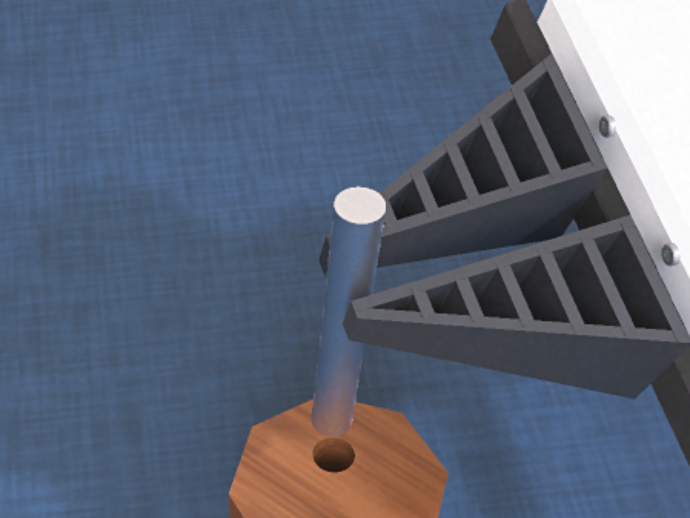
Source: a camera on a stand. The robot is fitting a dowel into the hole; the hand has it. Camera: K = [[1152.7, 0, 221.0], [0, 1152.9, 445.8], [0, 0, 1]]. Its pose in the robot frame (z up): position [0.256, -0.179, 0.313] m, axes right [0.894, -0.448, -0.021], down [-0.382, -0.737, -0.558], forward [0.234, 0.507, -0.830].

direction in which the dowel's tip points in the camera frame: [0.00, 0.56, 0.83]
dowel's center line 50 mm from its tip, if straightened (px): (344, 289)

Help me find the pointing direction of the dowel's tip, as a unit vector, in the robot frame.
[-0.02, 0.00, -1.00]
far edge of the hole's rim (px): (335, 437)

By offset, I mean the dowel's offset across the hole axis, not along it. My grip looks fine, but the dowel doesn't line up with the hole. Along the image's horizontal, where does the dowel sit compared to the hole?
To the left of it.

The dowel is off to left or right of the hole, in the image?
Left
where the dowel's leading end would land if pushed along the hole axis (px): (327, 461)

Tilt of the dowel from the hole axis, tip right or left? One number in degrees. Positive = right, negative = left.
-1.1

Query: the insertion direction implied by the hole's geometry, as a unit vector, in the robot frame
[0.00, 0.00, -1.00]
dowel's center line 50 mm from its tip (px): (349, 288)
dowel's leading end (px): (331, 420)

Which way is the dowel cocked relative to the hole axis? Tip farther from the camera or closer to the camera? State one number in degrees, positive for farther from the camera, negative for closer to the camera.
-0.5
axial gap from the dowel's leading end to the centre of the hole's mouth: 19.5 mm

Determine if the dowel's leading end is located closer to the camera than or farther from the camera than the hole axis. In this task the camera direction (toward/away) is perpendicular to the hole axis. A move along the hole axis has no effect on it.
closer

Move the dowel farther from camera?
Yes
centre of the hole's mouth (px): (333, 454)
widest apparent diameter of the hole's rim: 42 px
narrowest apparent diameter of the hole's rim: 35 px
